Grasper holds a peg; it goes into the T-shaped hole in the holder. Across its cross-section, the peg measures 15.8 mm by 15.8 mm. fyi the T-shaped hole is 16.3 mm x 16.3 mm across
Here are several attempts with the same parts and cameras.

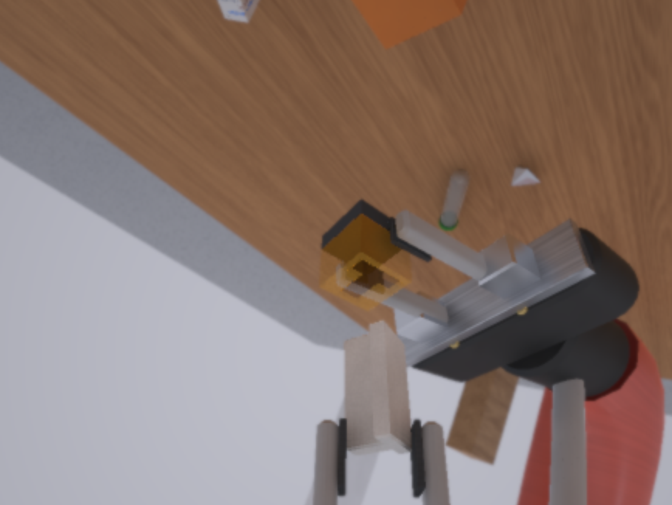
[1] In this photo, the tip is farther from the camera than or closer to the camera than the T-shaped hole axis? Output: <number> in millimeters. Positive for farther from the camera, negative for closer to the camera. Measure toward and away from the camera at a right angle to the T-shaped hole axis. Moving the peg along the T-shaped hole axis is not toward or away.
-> 1.7

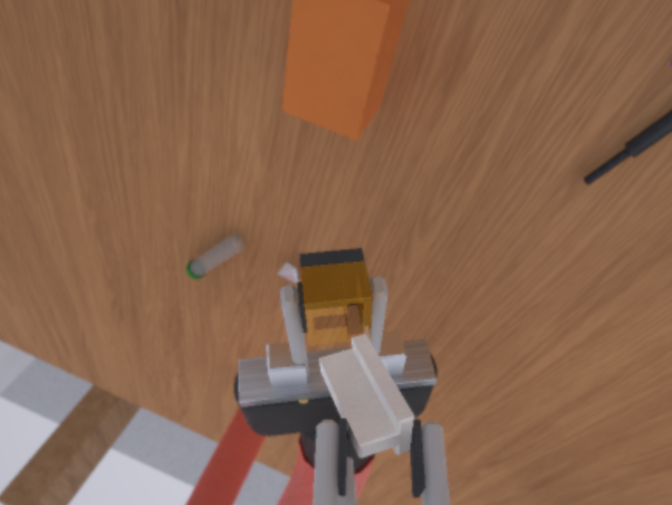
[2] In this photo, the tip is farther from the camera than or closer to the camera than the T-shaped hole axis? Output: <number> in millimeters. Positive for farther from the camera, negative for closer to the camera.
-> 2.5

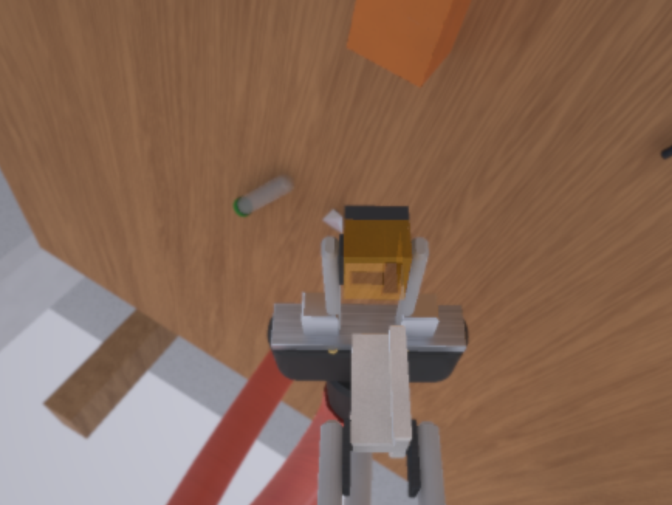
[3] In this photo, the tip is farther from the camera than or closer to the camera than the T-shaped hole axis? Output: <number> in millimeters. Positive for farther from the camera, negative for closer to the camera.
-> 0.0

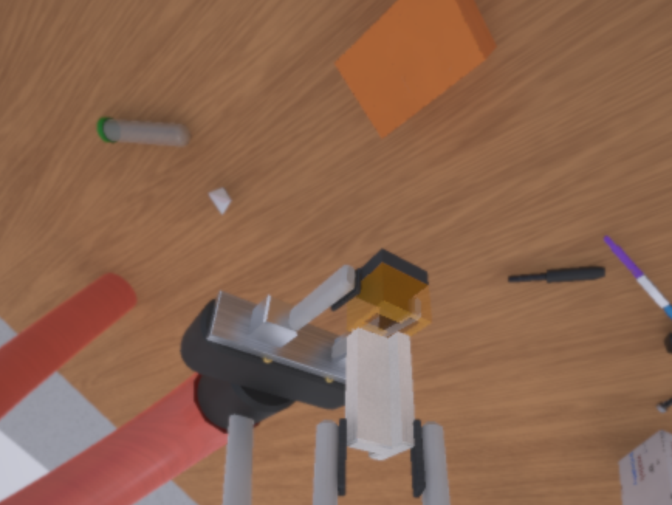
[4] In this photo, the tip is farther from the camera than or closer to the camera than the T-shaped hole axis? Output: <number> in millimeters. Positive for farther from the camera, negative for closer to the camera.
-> -16.5

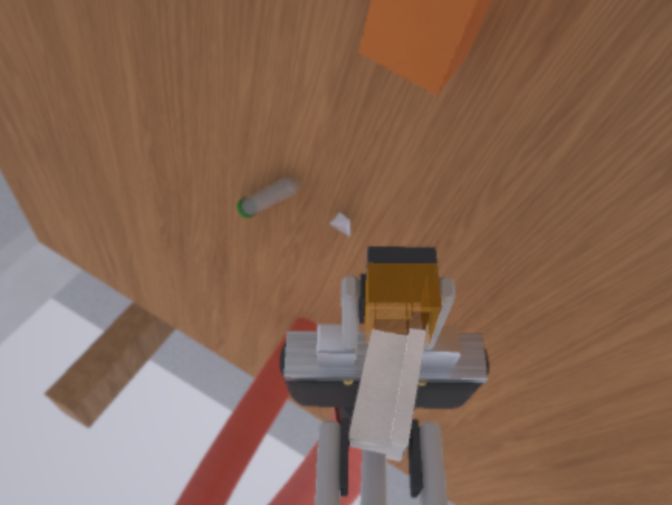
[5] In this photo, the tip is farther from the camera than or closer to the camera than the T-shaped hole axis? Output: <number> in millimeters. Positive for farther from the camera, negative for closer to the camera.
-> -2.2

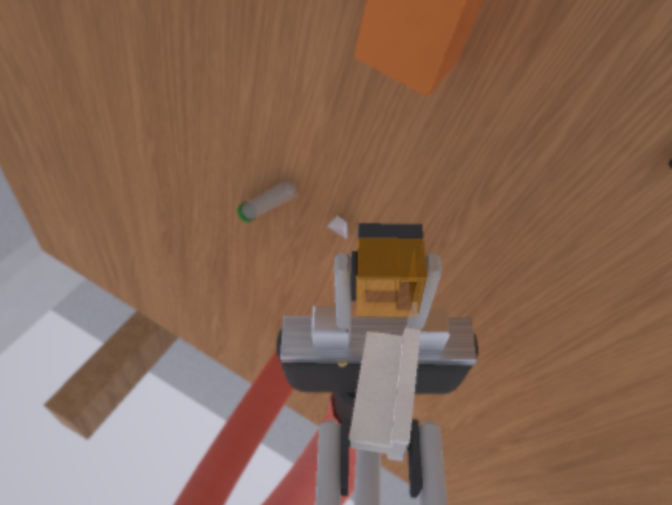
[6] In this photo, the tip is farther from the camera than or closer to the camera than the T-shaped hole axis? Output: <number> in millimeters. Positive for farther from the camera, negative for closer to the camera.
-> -2.9

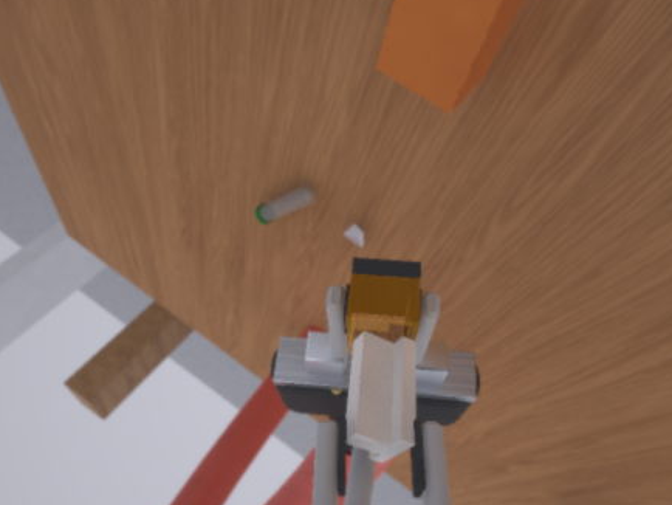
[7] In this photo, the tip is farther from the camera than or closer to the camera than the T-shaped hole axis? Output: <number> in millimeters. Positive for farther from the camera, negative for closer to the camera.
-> 0.2

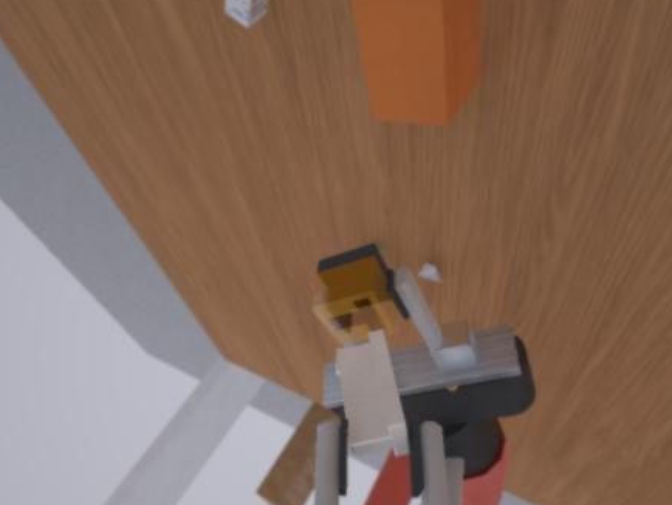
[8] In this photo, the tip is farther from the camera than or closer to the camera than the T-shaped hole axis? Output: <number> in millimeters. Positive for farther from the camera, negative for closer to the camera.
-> 0.3
